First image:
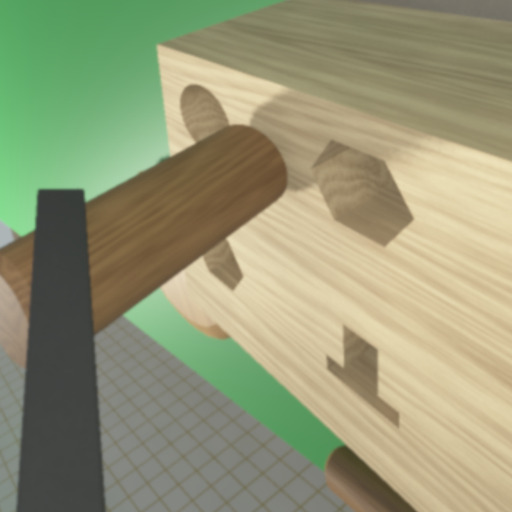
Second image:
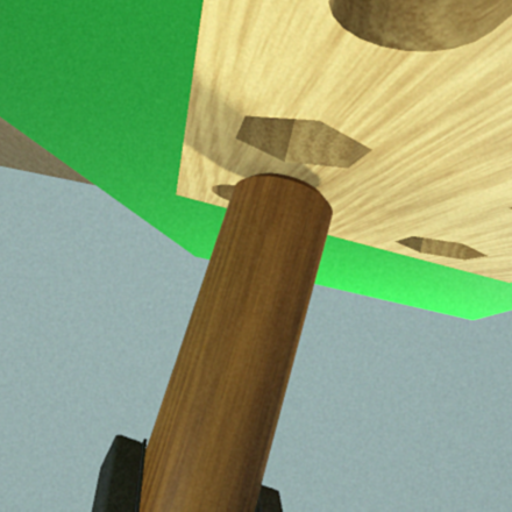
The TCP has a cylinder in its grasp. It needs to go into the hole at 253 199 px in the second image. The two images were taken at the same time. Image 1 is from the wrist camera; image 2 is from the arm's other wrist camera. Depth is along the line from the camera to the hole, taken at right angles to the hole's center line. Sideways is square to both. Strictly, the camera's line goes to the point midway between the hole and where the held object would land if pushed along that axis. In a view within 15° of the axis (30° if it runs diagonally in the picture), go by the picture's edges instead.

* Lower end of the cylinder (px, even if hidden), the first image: (252, 161)
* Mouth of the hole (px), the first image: (203, 119)
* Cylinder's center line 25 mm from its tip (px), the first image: (190, 200)
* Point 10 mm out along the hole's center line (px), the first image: (176, 131)
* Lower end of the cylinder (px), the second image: (284, 194)
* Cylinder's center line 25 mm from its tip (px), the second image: (251, 304)
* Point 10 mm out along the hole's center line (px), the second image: (243, 238)
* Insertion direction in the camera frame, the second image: [0.25, -0.96, 0.14]
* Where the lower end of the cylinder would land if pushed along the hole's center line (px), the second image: (286, 185)
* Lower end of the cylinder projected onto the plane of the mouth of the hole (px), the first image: (258, 158)
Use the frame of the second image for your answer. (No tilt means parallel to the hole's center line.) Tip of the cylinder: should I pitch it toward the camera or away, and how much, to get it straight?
Toward, 12°
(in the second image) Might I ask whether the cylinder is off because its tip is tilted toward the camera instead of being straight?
No
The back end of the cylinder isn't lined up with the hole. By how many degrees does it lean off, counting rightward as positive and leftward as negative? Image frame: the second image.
-3°
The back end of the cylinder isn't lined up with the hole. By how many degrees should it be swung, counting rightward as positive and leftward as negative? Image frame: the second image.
+3°
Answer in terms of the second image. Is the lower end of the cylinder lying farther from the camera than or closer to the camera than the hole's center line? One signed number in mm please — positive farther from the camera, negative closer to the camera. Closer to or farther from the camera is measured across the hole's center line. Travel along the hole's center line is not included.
-19.6
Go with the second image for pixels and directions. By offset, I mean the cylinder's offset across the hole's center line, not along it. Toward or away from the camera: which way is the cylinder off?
Toward the camera
